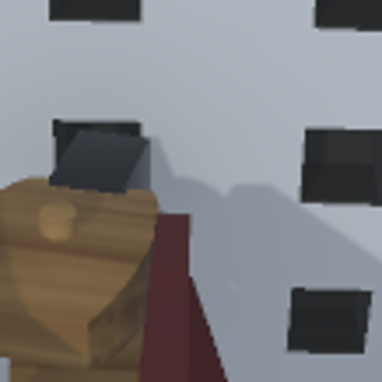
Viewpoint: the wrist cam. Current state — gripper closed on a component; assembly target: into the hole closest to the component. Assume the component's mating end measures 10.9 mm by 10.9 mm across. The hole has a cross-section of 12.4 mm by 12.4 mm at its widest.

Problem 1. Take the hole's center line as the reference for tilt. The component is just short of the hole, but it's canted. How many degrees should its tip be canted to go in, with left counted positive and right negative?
+11.1°
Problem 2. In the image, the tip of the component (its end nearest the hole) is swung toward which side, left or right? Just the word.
right
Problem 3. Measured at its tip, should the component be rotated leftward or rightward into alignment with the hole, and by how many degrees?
Leftward, 11.1°
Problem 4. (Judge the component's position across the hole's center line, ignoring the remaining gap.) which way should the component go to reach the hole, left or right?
left
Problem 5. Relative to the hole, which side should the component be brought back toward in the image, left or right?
Left
